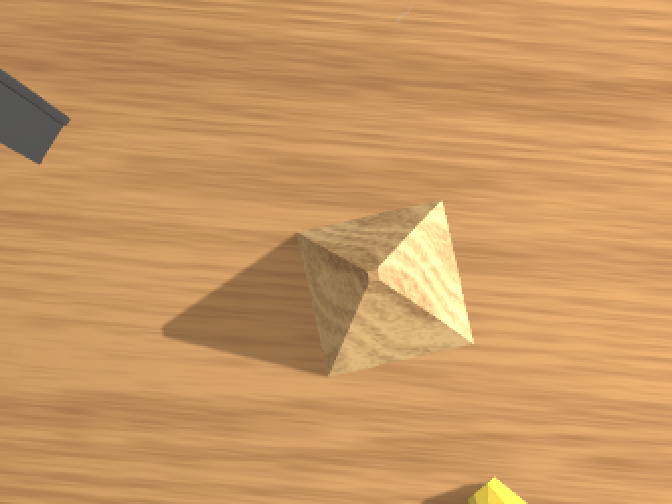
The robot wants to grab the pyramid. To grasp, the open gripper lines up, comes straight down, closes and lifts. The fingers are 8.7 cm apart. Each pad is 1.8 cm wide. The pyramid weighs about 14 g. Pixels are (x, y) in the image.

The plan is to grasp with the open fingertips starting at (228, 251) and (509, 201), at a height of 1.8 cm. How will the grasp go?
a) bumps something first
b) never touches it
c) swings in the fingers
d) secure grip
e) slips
e
